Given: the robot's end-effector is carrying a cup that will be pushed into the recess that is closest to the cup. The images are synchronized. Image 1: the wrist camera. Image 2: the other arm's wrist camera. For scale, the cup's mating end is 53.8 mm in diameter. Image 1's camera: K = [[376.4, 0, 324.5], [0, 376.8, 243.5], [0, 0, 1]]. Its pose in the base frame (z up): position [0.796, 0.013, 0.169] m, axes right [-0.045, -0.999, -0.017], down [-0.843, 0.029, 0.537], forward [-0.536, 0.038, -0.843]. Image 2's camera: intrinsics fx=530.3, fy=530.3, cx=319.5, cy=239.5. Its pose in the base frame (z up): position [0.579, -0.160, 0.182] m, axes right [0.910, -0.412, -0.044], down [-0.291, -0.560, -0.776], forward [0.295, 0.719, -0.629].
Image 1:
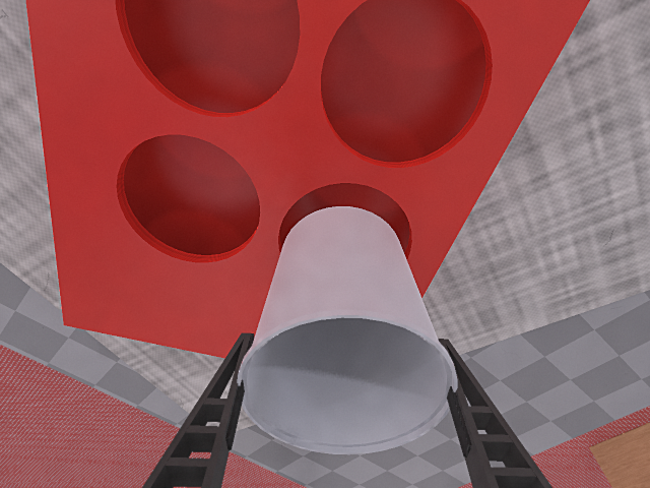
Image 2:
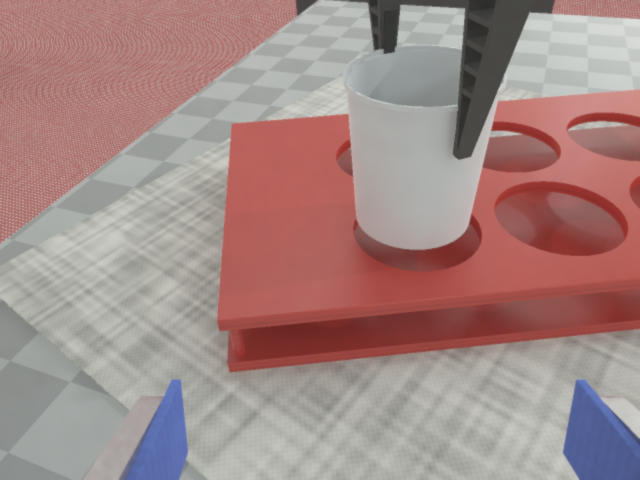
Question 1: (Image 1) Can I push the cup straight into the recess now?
Yes. It's lined up and straight, so slide it straight in.
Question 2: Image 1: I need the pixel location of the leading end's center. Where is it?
(341, 259)
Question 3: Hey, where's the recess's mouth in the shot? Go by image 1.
(344, 245)
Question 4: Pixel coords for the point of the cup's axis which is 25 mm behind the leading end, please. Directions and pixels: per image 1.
(342, 296)
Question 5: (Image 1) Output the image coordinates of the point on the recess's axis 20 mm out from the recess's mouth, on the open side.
(346, 270)
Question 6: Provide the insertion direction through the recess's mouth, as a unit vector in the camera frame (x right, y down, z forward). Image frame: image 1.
[0.02, -0.54, 0.84]
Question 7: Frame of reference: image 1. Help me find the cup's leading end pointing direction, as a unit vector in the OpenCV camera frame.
[0.02, -0.54, 0.84]
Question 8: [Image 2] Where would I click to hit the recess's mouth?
(416, 228)
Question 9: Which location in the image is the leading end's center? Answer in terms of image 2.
(411, 213)
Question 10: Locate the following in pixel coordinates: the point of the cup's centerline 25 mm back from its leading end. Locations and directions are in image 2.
(415, 168)
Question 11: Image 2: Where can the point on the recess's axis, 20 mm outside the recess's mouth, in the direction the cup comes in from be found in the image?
(419, 194)
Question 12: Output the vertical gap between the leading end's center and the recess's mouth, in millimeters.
9
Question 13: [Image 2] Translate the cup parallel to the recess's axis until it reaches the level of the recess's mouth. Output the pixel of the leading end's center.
(410, 228)
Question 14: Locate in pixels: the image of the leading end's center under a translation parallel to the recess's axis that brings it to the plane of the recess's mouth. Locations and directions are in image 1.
(341, 249)
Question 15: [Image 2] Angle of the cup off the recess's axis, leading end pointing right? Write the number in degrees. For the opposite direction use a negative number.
0.2
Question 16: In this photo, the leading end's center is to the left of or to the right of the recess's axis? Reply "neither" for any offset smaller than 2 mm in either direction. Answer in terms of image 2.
left
